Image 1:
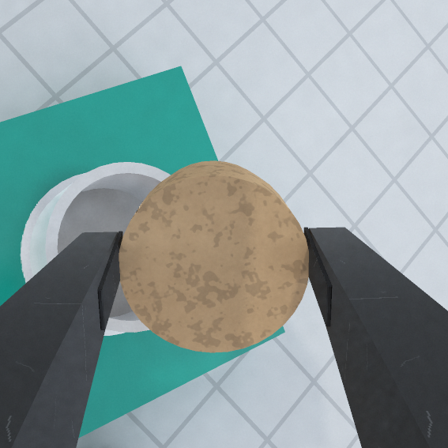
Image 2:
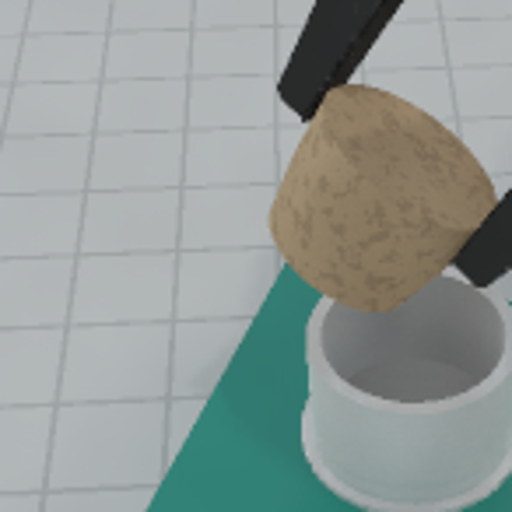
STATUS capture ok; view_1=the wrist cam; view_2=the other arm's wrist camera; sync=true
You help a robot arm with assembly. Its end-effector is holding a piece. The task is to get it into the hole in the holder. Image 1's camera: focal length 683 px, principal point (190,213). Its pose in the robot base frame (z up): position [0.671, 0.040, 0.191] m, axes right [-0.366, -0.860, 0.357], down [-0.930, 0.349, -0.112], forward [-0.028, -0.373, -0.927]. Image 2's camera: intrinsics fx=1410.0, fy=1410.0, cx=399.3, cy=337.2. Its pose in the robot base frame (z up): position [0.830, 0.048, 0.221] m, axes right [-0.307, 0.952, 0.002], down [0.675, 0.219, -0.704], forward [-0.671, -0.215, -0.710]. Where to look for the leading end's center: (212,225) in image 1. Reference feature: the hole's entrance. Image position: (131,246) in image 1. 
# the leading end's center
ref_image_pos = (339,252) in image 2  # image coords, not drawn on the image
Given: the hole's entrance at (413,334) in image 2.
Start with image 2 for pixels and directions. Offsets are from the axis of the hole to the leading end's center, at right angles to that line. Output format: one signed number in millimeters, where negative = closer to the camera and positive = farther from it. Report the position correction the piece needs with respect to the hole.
-6
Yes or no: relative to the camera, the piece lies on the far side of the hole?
Yes
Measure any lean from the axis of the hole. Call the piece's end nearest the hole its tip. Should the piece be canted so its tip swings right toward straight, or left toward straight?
Right
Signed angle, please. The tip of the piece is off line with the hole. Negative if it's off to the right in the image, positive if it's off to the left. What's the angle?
33°
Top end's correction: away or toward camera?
toward
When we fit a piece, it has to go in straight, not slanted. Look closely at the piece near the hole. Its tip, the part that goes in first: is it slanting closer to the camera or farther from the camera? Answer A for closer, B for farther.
A
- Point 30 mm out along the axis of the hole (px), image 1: (178,234)
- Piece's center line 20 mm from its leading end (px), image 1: (213,261)
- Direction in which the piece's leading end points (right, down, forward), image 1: [0.02, -0.31, 0.95]
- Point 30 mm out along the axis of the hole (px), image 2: (415,200)
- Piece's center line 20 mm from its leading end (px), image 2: (402,167)
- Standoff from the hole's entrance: 14 mm
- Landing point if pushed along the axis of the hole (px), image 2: (341,309)
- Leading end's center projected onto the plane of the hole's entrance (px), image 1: (189,230)
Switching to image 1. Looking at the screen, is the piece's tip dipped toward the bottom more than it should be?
No
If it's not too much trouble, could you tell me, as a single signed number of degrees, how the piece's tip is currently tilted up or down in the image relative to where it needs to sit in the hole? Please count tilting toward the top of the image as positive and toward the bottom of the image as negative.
+19°
